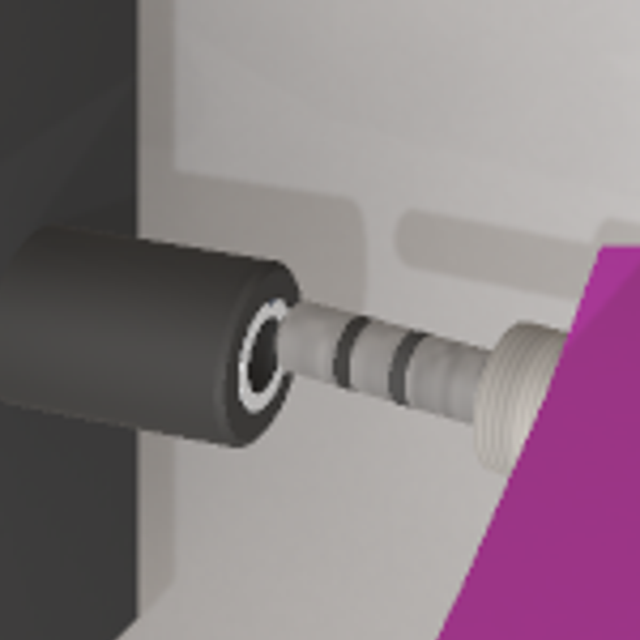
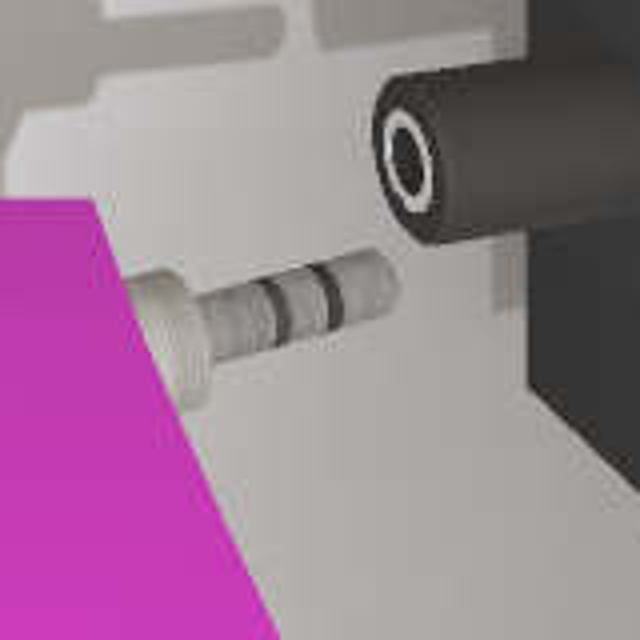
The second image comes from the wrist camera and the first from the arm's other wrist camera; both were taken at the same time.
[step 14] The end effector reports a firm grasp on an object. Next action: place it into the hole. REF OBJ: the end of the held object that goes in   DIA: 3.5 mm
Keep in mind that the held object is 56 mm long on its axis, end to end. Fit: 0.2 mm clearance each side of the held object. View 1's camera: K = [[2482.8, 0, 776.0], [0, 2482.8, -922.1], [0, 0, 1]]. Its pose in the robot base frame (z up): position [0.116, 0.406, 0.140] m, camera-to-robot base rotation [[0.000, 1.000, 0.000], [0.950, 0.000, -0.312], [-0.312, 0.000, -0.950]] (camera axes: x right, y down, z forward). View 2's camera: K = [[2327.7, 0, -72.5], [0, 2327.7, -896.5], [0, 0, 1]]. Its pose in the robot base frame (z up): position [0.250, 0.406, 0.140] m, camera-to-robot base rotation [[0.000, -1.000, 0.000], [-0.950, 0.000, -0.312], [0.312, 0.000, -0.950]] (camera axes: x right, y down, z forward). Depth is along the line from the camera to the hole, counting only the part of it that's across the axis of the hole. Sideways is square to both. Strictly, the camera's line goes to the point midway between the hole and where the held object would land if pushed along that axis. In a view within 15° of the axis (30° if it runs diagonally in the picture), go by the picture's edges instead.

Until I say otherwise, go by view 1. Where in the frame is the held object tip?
(289, 333)
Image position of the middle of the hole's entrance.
(264, 354)
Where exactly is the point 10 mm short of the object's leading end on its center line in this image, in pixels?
(445, 377)
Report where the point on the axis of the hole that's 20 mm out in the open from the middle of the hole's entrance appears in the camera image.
(596, 414)
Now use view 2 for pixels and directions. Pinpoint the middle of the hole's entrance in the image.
(407, 160)
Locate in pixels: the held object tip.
(384, 279)
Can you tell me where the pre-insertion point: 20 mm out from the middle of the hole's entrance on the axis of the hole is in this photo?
(96, 210)
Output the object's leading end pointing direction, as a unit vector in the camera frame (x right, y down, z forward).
[0.89, 0.00, 0.45]
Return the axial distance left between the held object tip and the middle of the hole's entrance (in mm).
4 mm
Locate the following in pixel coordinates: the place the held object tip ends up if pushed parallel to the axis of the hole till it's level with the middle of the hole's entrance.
(449, 268)
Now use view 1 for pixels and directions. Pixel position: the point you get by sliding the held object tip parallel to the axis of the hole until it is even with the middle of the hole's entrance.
(220, 321)
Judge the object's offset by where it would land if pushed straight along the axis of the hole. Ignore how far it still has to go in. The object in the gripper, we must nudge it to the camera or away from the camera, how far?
Away from the camera, 6 mm.
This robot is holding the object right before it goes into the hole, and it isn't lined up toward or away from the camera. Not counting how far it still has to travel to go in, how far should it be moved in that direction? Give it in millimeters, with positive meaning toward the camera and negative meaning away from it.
-6 mm
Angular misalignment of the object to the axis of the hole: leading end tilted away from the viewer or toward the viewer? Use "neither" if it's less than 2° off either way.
away
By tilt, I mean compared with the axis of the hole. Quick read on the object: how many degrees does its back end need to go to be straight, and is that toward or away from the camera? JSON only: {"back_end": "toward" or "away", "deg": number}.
{"back_end": "away", "deg": 7.4}
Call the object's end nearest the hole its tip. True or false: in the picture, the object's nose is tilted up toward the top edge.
True
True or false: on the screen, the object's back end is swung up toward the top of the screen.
False
